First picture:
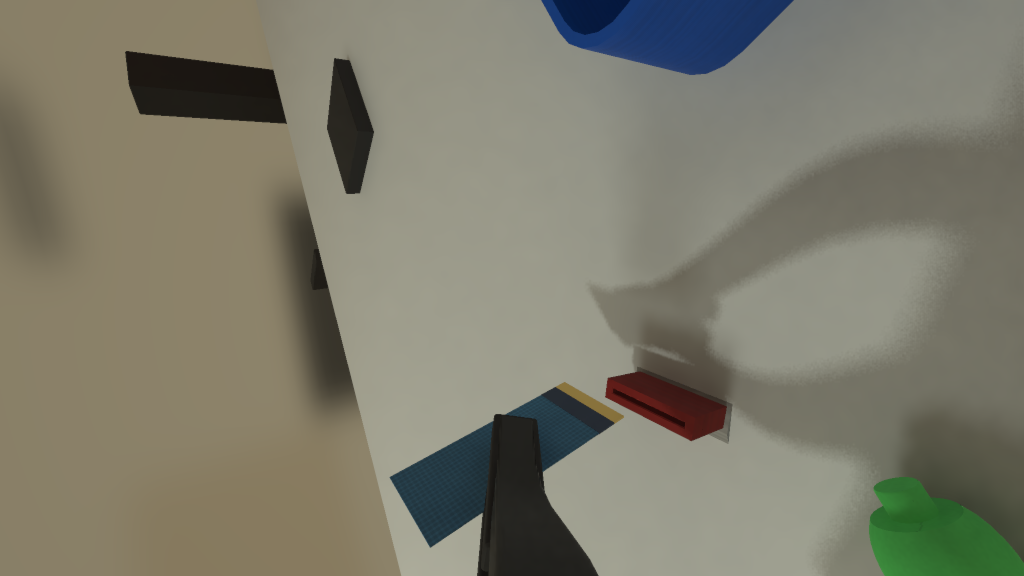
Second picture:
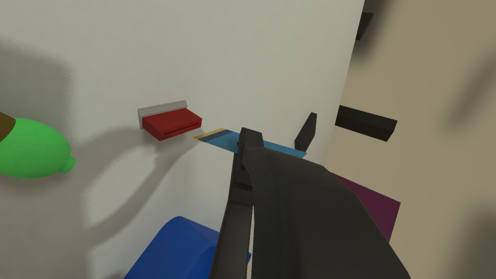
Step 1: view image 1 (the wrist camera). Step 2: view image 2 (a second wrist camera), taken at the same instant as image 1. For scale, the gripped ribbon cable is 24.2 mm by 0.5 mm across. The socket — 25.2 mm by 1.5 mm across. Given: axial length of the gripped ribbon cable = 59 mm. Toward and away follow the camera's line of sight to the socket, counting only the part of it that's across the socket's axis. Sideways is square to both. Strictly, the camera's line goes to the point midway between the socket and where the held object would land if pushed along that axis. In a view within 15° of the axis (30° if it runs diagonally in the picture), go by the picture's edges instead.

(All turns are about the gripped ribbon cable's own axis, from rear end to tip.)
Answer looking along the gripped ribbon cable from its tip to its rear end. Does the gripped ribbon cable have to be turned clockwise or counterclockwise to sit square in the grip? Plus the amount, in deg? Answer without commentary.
5.3° counterclockwise

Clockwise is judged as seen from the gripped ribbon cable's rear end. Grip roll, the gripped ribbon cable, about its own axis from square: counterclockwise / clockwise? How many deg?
5.3° counterclockwise
